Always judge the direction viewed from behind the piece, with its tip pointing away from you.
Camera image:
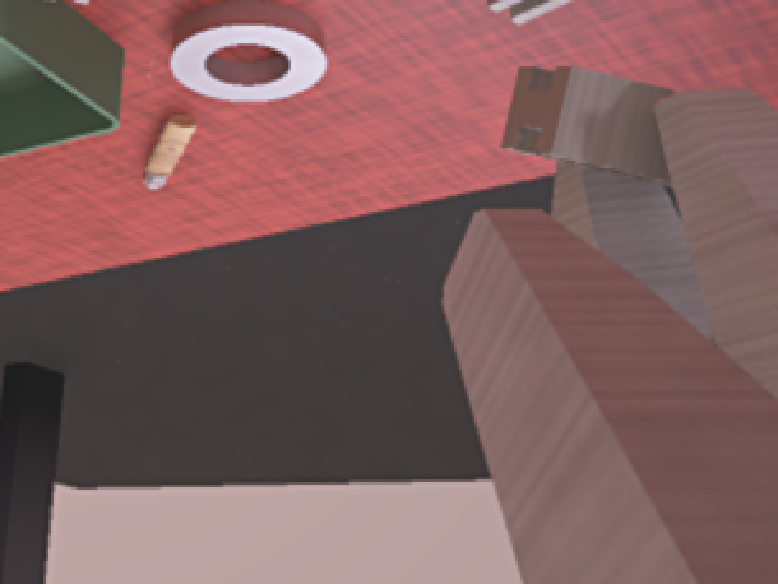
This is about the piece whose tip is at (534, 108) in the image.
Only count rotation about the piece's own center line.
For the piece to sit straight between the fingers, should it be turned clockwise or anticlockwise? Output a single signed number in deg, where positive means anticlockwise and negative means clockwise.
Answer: -26
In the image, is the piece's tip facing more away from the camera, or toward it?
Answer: Toward
